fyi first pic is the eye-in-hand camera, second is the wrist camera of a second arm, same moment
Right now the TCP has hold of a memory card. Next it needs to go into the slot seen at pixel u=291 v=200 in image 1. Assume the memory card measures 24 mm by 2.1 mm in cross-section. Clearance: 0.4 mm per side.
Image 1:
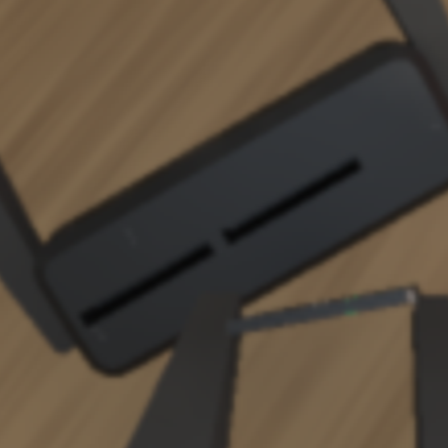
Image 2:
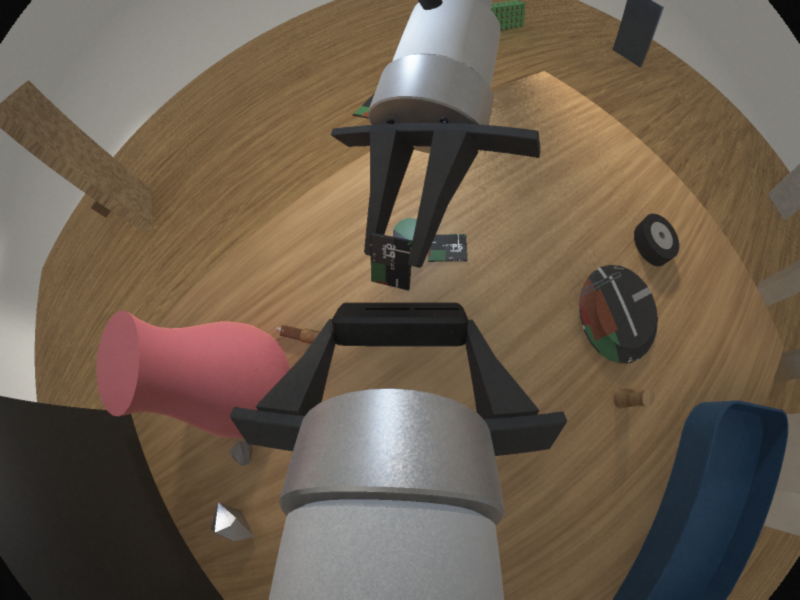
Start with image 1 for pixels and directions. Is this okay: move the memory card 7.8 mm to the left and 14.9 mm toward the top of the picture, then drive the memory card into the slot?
Not yet. Swing the memory card's back end 11.0° to the right and 13.1° toward the bottom of the picture, pivoting on its leading end. Turn it 18.6° anticlockwise, as seen from its back end. Then make that move, and guide it straight in.
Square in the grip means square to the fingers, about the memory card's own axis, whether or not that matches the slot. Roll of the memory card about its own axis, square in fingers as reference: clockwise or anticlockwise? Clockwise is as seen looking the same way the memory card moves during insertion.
Anticlockwise
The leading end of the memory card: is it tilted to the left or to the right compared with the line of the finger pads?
Right
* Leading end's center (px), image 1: (344, 303)
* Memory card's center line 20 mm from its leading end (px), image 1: (327, 309)
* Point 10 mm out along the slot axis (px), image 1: (293, 212)
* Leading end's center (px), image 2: (390, 285)
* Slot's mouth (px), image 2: (387, 308)
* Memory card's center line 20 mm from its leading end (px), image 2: (390, 256)
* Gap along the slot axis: 8.0 mm
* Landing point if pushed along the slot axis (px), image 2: (390, 297)
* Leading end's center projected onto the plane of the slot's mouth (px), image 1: (340, 290)
